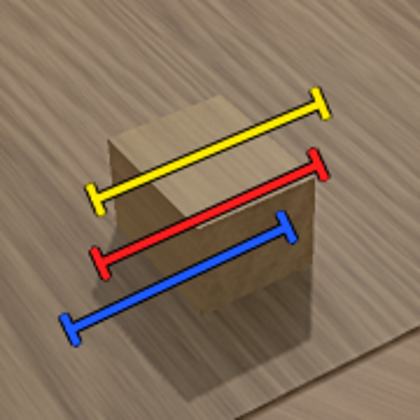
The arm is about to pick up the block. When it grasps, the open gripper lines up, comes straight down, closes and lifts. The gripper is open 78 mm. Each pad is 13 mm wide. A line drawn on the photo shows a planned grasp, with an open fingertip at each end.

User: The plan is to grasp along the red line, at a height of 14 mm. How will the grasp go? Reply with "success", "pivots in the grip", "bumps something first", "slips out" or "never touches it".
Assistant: success
